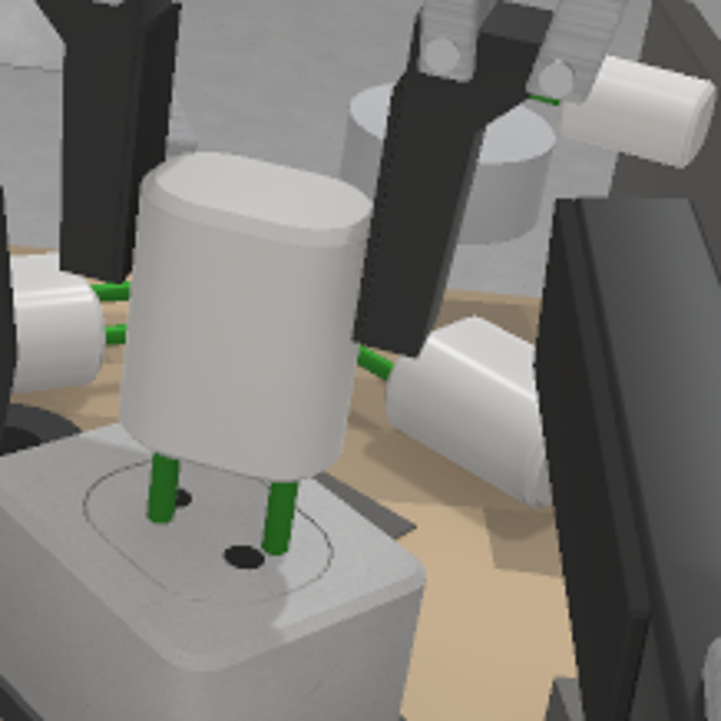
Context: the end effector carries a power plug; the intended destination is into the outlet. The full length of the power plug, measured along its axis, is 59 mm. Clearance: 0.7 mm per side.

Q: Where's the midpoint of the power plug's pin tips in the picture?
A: (216, 534)

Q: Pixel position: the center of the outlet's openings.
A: (207, 526)

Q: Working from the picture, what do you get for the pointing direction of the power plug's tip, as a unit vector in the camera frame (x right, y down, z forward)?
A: [-0.13, 0.88, 0.46]

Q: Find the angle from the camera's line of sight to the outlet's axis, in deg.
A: 56°

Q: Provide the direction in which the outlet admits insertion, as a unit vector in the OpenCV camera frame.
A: [-0.13, 0.88, 0.46]

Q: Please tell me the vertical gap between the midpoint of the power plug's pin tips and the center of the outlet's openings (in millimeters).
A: 1 mm

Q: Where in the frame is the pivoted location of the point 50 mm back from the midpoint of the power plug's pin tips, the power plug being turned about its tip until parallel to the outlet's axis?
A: (254, 248)

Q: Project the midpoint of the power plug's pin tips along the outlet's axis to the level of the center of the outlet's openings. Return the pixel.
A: (216, 539)

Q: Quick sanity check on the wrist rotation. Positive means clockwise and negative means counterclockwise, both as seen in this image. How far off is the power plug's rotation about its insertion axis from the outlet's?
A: -35°

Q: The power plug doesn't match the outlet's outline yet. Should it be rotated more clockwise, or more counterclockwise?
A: It should be rotated more clockwise.

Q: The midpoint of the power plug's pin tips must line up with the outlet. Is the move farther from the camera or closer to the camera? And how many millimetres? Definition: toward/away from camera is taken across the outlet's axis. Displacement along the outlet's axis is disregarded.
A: Farther, 3 mm

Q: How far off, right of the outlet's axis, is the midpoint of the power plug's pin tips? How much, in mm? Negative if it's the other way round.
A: 2

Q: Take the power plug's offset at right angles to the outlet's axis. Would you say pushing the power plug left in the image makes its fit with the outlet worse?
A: No

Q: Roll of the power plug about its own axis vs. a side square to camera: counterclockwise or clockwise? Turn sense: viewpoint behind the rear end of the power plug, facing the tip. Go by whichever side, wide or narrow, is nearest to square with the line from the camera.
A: Clockwise

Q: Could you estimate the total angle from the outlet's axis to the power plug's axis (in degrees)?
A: 0°
